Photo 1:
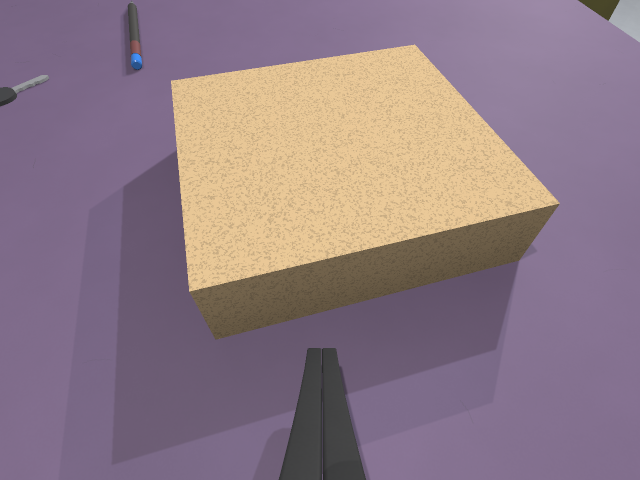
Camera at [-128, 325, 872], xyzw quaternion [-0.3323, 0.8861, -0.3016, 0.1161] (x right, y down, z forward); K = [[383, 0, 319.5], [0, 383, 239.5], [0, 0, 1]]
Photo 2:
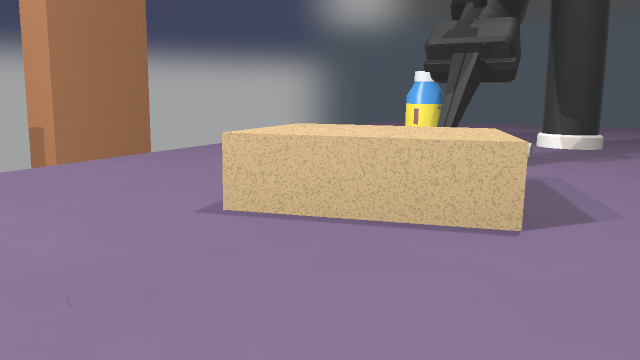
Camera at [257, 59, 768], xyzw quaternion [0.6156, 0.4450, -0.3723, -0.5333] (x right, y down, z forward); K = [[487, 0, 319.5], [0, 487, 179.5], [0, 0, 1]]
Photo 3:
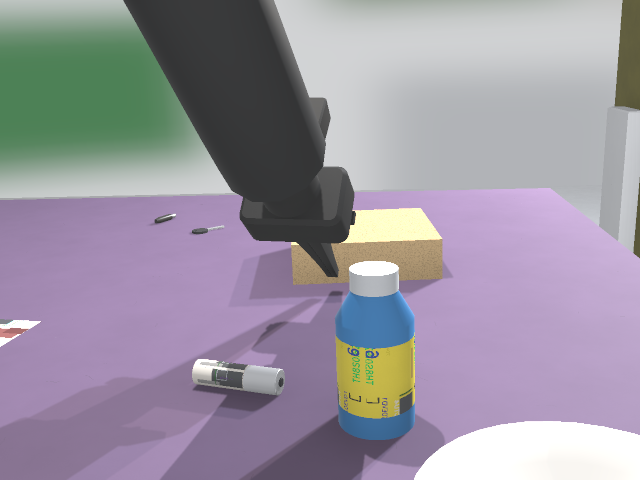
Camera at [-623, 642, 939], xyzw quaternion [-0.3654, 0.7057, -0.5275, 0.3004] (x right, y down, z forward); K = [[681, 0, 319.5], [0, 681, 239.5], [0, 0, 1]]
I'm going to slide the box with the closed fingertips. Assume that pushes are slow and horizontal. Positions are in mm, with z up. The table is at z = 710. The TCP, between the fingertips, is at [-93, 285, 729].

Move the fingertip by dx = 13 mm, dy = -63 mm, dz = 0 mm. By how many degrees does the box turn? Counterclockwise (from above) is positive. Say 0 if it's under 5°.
11

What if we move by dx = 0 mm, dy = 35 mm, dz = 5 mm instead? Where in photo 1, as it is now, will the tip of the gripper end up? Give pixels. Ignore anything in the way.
[252, 428]

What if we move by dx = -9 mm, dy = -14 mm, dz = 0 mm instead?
[362, 343]

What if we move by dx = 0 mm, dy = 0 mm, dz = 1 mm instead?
[321, 355]
